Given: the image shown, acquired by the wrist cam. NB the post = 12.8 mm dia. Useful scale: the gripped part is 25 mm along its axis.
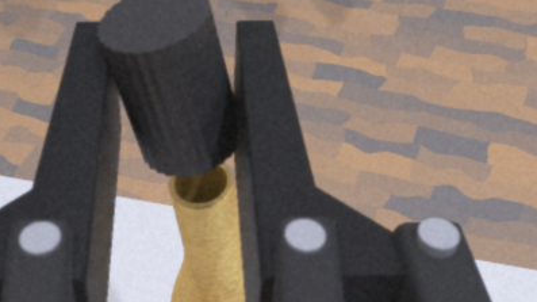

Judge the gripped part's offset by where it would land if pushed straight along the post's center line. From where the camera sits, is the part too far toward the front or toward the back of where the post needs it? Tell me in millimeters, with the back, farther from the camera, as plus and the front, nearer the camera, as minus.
-8 mm
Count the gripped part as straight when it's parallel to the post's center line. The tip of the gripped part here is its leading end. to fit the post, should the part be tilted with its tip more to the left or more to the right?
left
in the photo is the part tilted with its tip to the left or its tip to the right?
right
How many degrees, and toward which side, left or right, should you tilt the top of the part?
4 degrees, right
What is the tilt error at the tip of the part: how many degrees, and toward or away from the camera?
6° toward the camera
